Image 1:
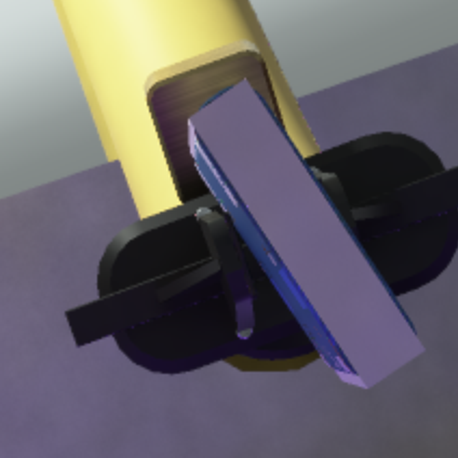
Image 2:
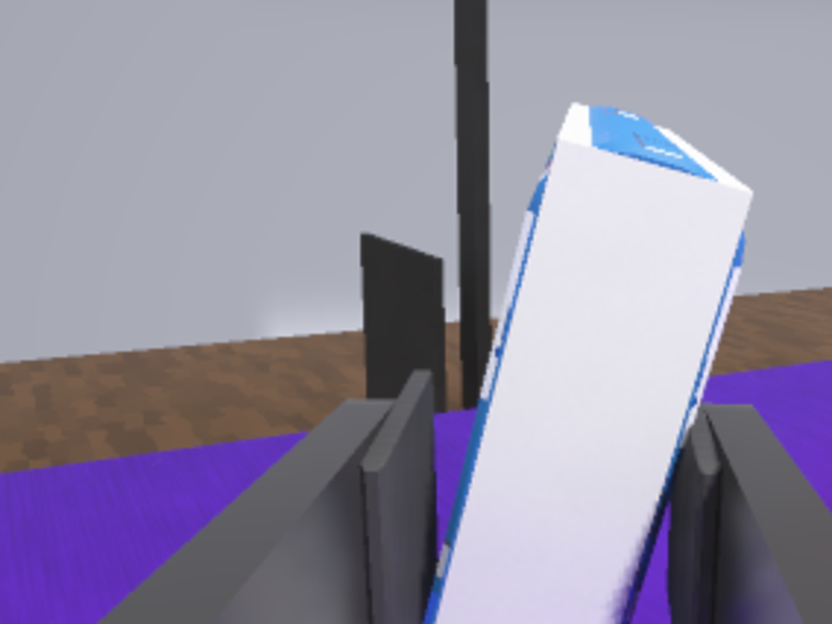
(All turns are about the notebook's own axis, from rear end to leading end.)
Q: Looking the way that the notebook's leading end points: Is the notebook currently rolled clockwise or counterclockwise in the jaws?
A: Clockwise
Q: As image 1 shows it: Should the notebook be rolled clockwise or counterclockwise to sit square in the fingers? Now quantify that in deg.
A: 14° clockwise
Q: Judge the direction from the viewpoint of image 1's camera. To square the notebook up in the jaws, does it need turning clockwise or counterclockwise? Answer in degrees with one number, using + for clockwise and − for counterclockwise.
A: 14
